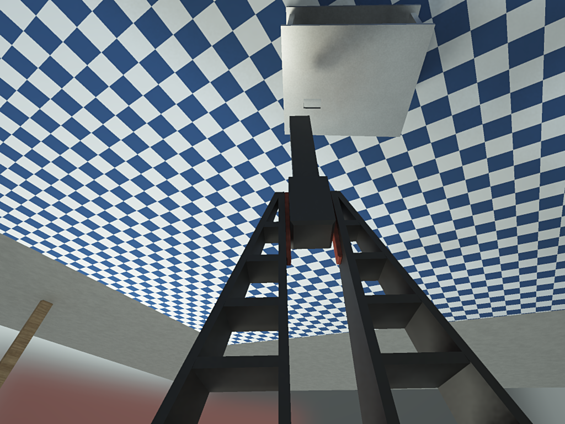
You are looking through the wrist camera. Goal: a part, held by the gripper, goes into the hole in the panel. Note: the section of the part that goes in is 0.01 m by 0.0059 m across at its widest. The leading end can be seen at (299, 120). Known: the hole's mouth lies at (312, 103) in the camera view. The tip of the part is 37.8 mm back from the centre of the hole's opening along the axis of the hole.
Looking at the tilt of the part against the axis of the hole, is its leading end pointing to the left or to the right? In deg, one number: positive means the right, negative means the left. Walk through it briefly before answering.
Leading end at (299, 120)
50 mm back along its center line: (306, 184)
If it were straight, that would be at (292, 190)
The difference has a component of 13.5 px to the right
At about 2.58 px/mm, that's 13.5 / 2.58 = 5.2 mm
Its rear end leans asin(5.2 / 50) = 6° that way, so its leading end points to the left
Answer: -6
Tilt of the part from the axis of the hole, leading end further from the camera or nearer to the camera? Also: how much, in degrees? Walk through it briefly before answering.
If it were straight, the part would be seen about 32° from end-on
It's seen about 28° from end-on
Its rear end leans 32 - 28 = 4° nearer to the camera, so its leading end points further from the camera
Answer: further, 4 degrees
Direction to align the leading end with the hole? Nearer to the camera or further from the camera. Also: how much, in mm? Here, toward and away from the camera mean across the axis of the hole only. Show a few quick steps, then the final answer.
Leading end at (299, 120), hole at (312, 103)
Gap along the axis ≈ 37.8 mm
Pushed straight in, it lands at (302, 85)
Its miss has a component of 17.9 px nearer to the camera
Scale that way ≈ 1.6 px/mm
Offset = 17.9 / 1.6 = 11.2 mm
Answer: further, 11.2 mm
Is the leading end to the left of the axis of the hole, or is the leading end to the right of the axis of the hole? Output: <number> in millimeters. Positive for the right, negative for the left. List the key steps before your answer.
Leading end at (299, 120), hole at (312, 103)
Gap along the axis ≈ 37.8 mm
Pushed straight in, it lands at (302, 85)
Its miss has a component of 10.7 px to the left
Scale that way ≈ 1.67 px/mm
Offset = 10.7 / 1.67 = 6.4 mm
Answer: -6.4
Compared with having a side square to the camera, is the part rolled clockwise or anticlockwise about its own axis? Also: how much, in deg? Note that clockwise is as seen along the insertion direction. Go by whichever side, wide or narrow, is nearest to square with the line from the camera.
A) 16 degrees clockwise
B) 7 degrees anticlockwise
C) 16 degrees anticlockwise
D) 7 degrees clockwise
D
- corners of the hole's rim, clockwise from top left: (303, 98), (321, 98), (320, 108), (303, 108)
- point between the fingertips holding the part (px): (307, 195)
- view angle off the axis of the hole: 29 degrees
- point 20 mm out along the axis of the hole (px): (311, 121)
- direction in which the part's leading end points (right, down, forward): [-0.01, -0.71, 0.70]
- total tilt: 7 degrees
